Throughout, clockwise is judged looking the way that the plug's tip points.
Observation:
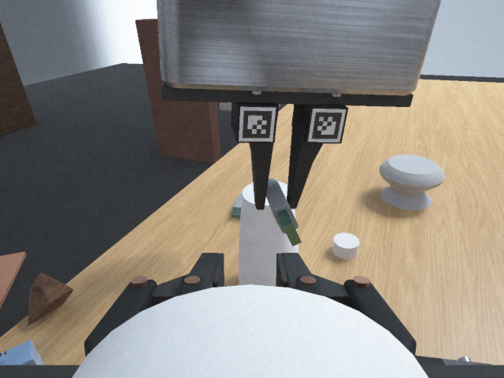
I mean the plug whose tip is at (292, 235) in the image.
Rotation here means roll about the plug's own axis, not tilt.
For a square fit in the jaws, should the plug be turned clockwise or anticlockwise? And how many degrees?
Anticlockwise, 28 degrees
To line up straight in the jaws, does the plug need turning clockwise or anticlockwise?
Anticlockwise
